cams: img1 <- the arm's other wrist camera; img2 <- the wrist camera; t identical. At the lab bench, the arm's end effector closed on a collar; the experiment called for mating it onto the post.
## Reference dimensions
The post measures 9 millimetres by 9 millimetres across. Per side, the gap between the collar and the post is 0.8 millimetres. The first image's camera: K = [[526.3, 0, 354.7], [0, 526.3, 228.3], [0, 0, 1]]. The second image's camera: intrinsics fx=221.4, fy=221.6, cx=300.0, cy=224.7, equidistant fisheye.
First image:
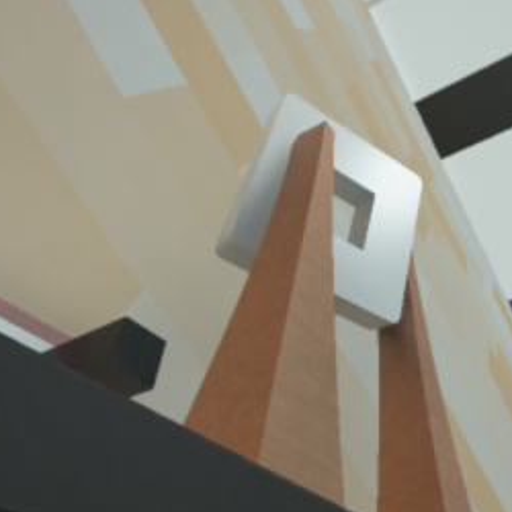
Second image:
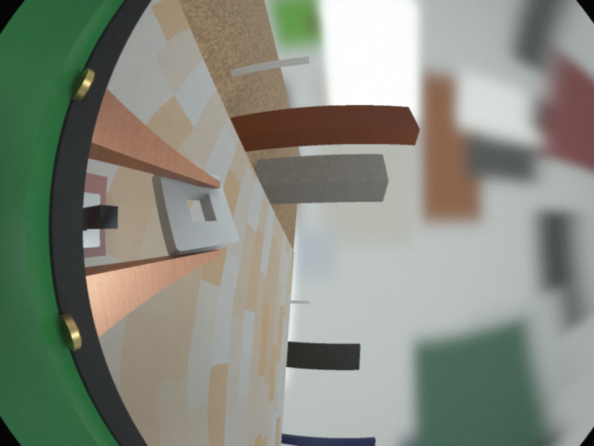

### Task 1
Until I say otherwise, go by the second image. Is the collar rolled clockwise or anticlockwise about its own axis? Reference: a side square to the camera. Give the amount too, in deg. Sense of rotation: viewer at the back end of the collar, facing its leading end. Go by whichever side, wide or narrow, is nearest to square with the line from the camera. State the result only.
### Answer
Clockwise, 28.6 degrees

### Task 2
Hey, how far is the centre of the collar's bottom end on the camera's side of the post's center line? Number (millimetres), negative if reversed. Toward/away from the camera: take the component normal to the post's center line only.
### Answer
-12.1

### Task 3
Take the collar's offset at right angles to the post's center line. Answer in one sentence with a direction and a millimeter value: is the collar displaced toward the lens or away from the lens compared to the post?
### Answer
It is displaced 12.1 mm away from the lens.

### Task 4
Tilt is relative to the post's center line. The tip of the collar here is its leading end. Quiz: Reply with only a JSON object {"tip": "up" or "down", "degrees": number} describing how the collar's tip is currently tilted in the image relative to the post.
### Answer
{"tip": "down", "degrees": 23.2}

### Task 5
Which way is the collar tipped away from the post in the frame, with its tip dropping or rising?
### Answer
dropping

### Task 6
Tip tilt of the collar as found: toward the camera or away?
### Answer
As found, the tip is tilted 14.8° away from the camera.

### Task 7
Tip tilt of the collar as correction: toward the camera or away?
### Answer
As correction, the tip should be tilted 14.8° toward the camera.
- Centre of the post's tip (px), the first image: (139, 352)
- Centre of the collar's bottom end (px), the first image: (321, 218)
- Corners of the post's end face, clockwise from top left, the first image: (126, 315), (166, 341), (153, 389), (108, 365)
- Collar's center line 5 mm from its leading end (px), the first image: (339, 206)
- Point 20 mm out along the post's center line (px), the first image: (235, 315)
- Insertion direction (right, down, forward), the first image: [-0.86, 0.36, 0.36]
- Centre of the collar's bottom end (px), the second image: (191, 213)
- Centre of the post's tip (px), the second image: (109, 217)
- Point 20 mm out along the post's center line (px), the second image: (137, 214)
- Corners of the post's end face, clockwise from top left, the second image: (100, 204), (118, 206), (117, 228), (100, 228)
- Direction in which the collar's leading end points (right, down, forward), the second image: [-0.83, 0.39, 0.40]
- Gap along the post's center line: 35.2 mm
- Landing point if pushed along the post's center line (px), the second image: (131, 217)
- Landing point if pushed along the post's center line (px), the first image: (156, 291)
